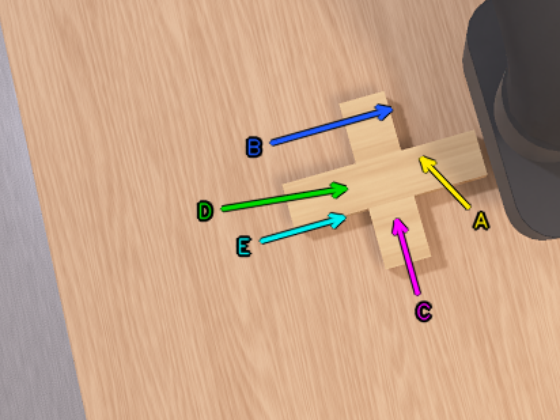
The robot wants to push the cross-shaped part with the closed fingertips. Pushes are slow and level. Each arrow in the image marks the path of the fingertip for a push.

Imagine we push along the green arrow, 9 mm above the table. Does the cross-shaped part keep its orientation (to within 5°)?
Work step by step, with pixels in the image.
The push goes from [223, 208] to [344, 188].
In the image, it goes mostly right.
The center of mass is at [385, 180].
The push's line passes through the center of mass.
Pushing right, through the center of mass, slides it with almost no turn.
Answer: Yes
